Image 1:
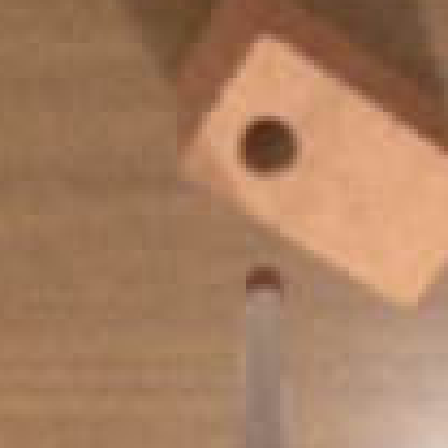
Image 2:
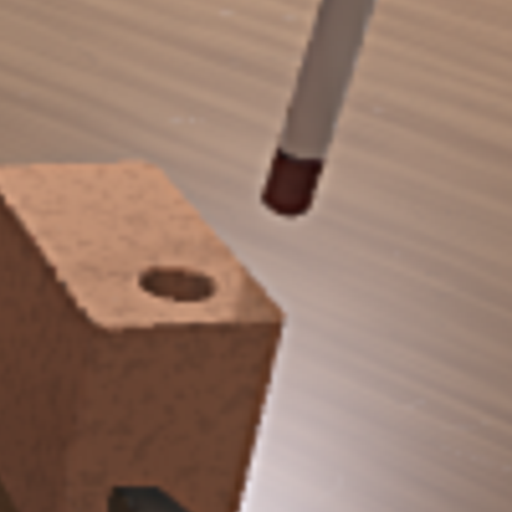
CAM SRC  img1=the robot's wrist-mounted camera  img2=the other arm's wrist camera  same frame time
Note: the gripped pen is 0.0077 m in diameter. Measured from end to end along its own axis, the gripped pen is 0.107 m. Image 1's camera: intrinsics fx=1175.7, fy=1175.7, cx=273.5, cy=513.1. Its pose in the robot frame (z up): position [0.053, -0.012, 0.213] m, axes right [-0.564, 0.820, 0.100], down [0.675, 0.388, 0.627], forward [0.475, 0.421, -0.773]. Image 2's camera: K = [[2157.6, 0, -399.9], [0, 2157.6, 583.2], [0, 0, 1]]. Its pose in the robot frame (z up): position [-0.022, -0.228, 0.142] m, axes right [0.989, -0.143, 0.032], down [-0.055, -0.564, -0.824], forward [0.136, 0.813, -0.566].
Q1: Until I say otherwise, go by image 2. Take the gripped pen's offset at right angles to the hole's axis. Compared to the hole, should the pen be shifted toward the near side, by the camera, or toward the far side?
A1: Toward the near side, 21.7 mm.
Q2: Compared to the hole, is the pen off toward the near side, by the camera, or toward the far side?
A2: Toward the far side, 21.7 mm.
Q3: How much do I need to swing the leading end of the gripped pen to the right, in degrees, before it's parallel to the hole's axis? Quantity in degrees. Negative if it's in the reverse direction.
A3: 4
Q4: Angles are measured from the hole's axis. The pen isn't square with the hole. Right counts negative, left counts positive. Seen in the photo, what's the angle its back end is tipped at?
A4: -4°
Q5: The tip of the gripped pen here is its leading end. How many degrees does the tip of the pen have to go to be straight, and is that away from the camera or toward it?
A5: 5°, toward the camera
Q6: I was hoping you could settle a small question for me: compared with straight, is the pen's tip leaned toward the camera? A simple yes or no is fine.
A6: No
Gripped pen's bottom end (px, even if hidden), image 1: [264, 281]
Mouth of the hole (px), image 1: [267, 146]
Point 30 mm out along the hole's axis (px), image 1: [284, 214]
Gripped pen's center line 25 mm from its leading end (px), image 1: [263, 341]
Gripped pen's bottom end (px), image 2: [284, 207]
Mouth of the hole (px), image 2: [177, 283]
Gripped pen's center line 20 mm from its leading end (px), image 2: [319, 93]
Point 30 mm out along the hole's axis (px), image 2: [214, 97]
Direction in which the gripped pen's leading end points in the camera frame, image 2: [-0.07, 0.76, 0.64]
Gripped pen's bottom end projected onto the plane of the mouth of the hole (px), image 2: [276, 240]
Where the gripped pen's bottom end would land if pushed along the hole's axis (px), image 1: [261, 268]
